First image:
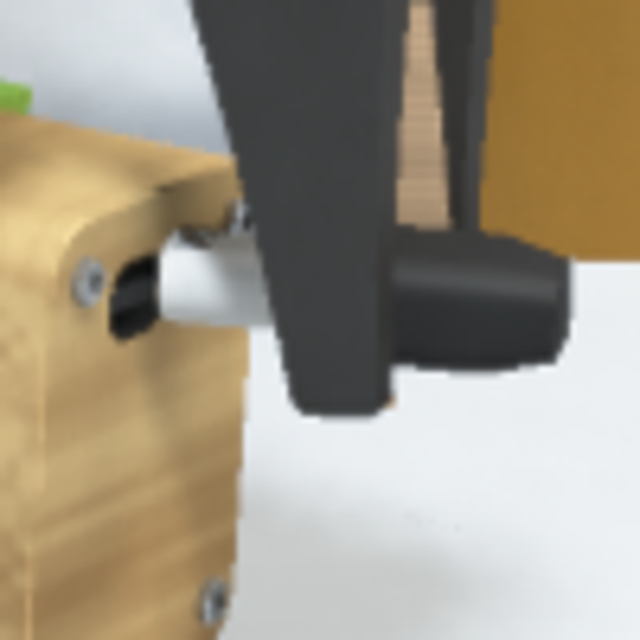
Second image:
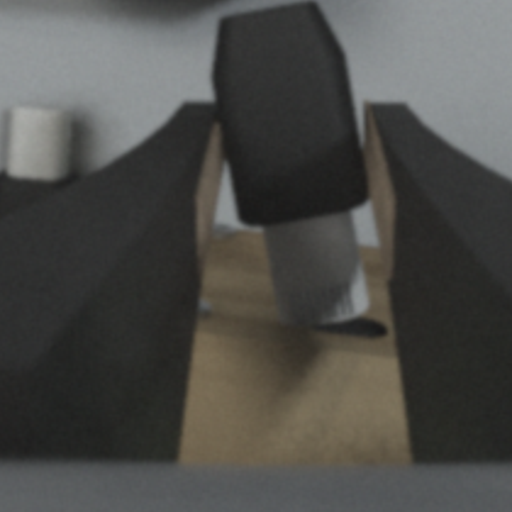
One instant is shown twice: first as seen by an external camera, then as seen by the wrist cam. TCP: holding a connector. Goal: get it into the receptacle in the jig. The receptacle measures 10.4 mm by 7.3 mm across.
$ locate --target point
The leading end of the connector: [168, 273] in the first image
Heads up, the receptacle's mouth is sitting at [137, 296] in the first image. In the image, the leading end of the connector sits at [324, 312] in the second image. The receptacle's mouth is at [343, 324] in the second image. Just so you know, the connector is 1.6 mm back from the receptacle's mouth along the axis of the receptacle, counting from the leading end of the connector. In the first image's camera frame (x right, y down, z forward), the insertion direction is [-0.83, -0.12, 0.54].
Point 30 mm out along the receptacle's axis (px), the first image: [448, 365]
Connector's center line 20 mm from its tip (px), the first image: [397, 295]
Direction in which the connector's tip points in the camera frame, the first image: [-0.96, -0.06, 0.27]
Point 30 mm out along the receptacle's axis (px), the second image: [378, 61]
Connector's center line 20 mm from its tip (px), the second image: [291, 137]
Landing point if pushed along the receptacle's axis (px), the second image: [322, 327]
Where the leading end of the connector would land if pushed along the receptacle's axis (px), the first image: [152, 270]
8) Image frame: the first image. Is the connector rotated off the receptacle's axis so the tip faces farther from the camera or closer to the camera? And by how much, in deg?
16° closer
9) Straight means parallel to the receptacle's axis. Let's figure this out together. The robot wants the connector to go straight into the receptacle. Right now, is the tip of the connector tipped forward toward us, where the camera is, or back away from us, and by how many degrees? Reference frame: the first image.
Forward toward us, 16 degrees.
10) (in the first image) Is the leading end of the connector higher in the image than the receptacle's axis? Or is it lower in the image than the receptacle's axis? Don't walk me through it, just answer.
Higher
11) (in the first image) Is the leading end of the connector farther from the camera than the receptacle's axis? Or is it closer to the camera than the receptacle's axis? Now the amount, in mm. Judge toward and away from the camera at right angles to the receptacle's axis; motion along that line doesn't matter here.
1.7 mm farther
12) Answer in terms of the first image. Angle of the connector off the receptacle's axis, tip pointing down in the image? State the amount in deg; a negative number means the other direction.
7
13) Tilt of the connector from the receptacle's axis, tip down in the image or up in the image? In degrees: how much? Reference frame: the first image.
7° down
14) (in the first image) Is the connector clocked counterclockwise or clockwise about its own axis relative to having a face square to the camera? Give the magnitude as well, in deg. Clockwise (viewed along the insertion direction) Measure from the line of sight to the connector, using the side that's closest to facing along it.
17° counterclockwise
